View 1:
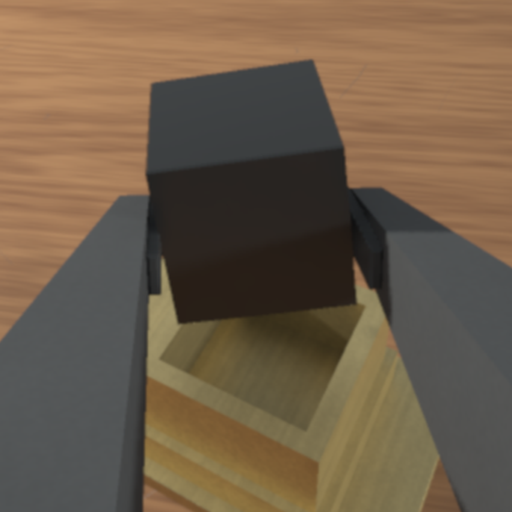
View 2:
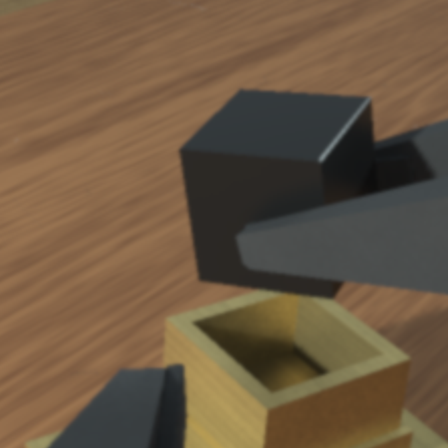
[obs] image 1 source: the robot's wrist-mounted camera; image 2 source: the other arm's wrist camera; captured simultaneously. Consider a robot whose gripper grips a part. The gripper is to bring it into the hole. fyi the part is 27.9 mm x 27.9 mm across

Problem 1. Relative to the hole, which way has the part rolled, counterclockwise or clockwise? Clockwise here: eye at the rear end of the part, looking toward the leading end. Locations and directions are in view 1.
Counterclockwise
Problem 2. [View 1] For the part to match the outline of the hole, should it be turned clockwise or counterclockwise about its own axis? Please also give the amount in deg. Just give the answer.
Clockwise, 31 deg
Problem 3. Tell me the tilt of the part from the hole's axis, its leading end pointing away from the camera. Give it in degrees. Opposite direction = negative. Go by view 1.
-9
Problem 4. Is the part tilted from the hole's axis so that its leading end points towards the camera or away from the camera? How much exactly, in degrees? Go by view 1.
Towards, 9 deg
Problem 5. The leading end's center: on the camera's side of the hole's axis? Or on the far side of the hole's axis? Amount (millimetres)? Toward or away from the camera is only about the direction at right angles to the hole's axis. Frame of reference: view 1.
Far side, 0.5 mm
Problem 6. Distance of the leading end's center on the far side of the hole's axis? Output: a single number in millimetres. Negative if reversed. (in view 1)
+0.5
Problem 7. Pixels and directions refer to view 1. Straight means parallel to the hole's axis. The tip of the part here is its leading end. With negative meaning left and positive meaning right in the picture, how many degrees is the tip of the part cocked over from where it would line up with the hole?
6°
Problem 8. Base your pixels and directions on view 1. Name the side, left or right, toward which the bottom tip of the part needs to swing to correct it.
left
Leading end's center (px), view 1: x=258, y=257
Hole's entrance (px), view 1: x=264, y=332
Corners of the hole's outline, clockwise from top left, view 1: x=230, y=252, x=366, y=305, x=306, y=431, x=158, y=359
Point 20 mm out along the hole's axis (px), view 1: x=263, y=259
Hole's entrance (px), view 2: x=286, y=337
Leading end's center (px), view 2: x=291, y=254
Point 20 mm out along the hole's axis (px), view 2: x=295, y=253
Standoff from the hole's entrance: 19.9 mm
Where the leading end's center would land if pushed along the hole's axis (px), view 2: x=282, y=339
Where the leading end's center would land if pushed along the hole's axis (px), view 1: x=259, y=329
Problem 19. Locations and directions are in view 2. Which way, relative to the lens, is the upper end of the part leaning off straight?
Toward the lens
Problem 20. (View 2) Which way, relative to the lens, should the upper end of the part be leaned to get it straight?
Away from the lens
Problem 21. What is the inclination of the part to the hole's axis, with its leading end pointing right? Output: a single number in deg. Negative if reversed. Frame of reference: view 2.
+11
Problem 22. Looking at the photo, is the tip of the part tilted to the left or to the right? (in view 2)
To the right.
